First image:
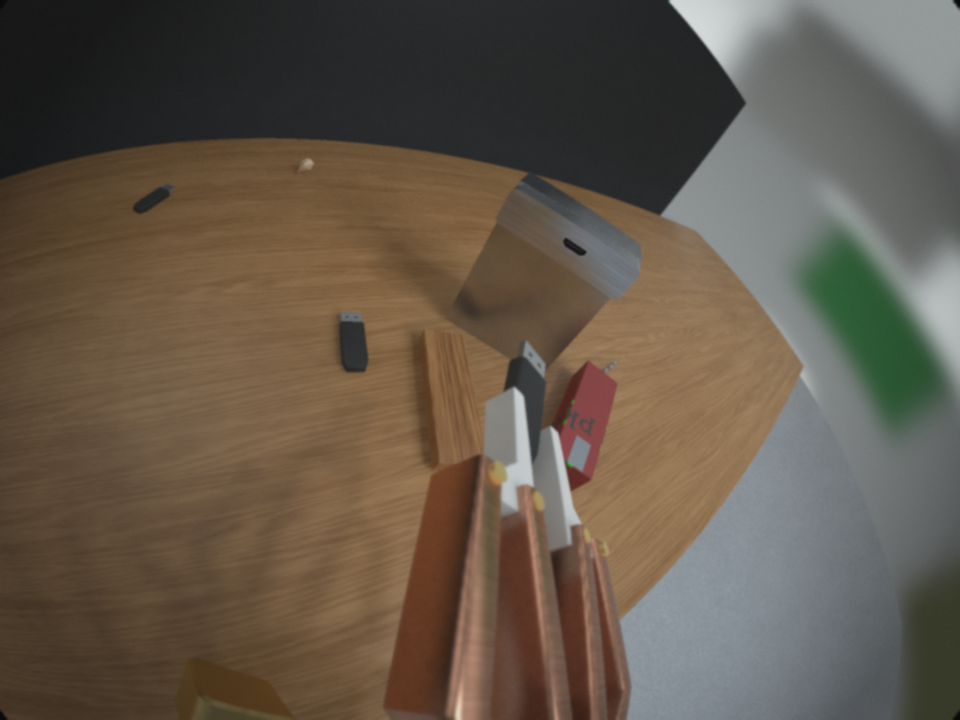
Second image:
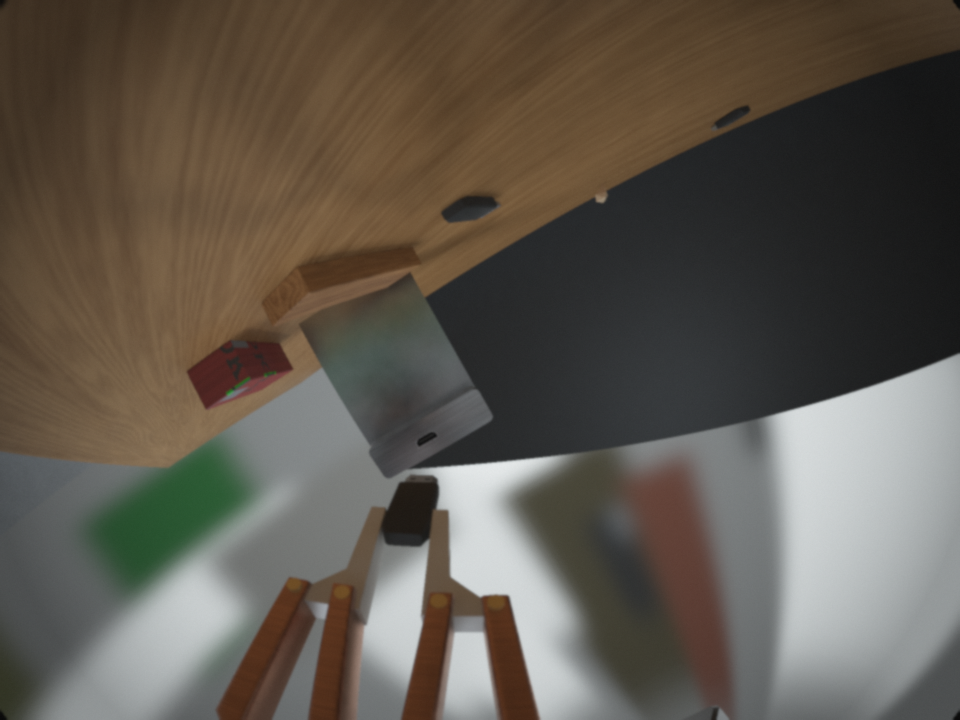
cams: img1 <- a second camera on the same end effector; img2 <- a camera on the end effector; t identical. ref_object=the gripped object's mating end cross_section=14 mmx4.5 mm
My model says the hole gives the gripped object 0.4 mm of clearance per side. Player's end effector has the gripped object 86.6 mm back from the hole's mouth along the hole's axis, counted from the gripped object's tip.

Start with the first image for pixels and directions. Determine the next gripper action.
Swing the gripped object's rear end 9° left and 5° toward the camera, pivoting on its leading end. Turn it 29° counterclockwise, as seen from its rear end. Shift the gripped object 2 mm right and 9 mm toward the camera. Then guide it straight in.
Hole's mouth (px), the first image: (574, 247)
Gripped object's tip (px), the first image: (531, 353)
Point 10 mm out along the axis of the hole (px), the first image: (571, 254)
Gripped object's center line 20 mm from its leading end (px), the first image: (524, 395)
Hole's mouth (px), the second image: (426, 438)
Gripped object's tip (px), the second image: (422, 479)
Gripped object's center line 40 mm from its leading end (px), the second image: (405, 531)
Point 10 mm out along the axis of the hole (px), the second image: (427, 443)
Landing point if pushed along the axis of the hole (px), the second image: (418, 427)
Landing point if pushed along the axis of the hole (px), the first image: (566, 260)

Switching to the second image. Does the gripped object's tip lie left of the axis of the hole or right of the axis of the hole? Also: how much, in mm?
Left, 4 mm

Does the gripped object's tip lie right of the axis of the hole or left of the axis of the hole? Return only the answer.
Left
